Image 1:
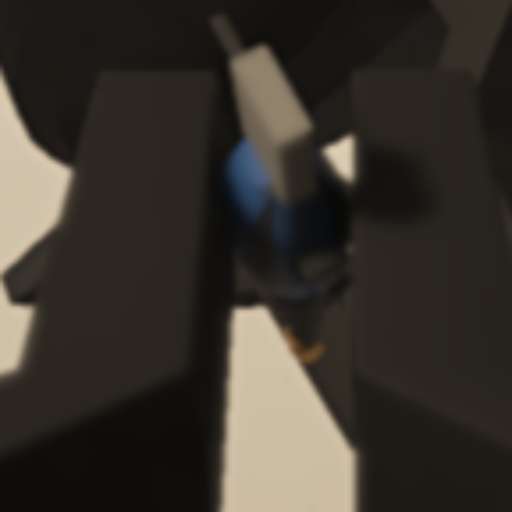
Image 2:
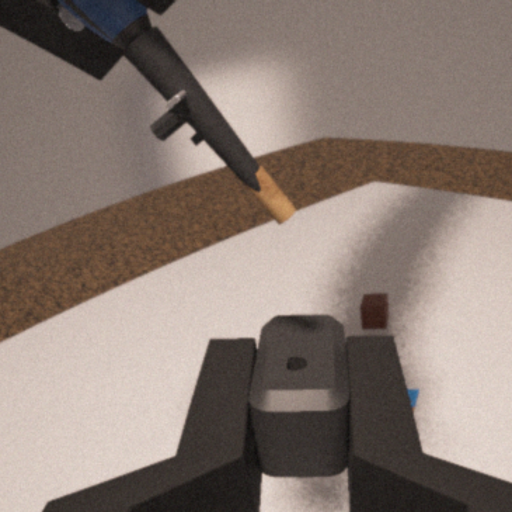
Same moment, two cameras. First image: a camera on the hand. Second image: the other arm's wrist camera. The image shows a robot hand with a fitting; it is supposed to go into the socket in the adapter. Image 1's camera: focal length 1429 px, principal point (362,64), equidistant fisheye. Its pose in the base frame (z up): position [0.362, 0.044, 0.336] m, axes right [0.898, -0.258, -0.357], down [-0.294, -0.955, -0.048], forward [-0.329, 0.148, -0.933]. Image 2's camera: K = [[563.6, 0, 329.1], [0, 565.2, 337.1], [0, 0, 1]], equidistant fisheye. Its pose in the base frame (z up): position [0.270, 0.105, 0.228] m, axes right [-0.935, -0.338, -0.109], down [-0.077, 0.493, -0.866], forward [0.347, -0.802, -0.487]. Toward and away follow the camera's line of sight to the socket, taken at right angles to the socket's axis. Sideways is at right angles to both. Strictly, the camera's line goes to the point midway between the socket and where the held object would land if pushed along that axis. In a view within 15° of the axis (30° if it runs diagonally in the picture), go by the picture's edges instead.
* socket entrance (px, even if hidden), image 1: (419,325)
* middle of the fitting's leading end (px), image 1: (305,345)
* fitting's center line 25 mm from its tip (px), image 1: (296,281)
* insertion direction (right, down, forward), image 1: [0.44, 0.01, 0.90]
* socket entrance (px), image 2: (294,363)
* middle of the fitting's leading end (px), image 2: (285,217)
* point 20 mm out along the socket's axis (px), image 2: (289,245)
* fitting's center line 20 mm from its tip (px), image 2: (191,102)
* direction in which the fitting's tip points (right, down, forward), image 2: [0.57, 0.67, 0.47]
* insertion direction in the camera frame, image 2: [0.01, 0.86, 0.51]
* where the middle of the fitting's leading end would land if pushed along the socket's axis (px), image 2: (293,371)
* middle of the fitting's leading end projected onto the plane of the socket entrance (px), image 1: (410,308)
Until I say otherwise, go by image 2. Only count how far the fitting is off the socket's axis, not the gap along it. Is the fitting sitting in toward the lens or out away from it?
in
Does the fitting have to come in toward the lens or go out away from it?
out
